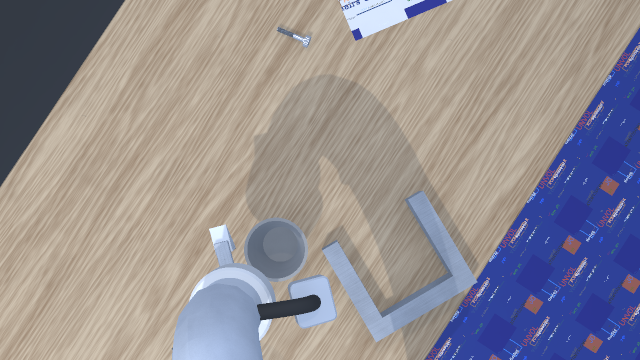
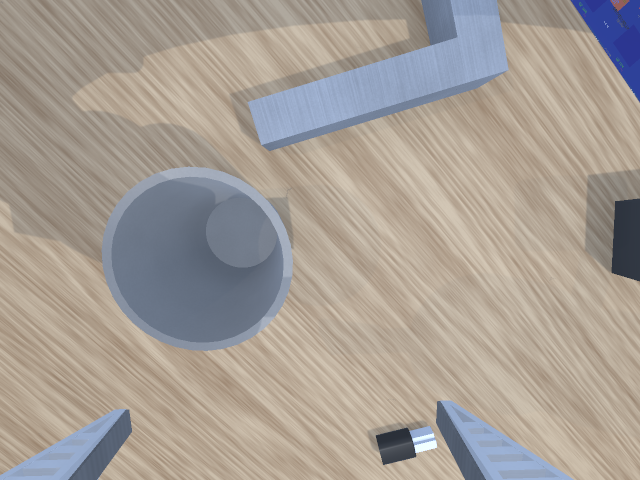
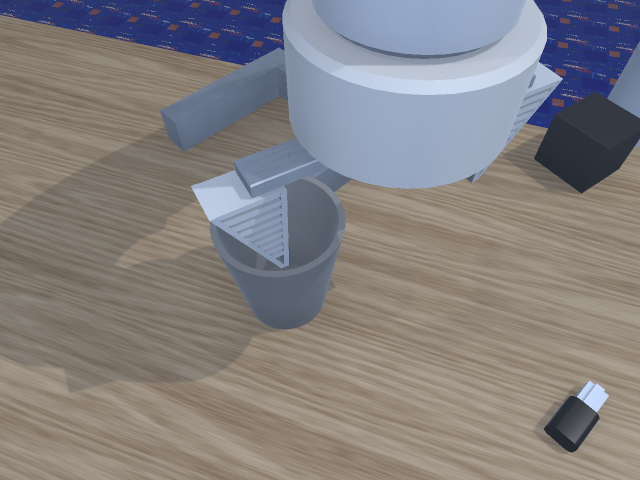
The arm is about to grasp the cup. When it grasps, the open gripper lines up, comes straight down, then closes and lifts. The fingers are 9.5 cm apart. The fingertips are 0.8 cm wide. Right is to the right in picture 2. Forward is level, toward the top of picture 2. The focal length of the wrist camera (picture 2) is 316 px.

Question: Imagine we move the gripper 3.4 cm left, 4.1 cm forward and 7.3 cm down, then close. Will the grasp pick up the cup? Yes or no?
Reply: Yes
